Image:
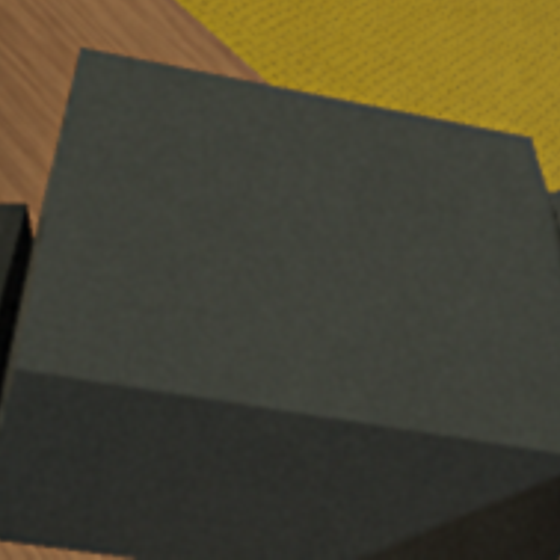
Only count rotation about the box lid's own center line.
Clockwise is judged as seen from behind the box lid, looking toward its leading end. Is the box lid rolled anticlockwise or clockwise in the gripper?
clockwise
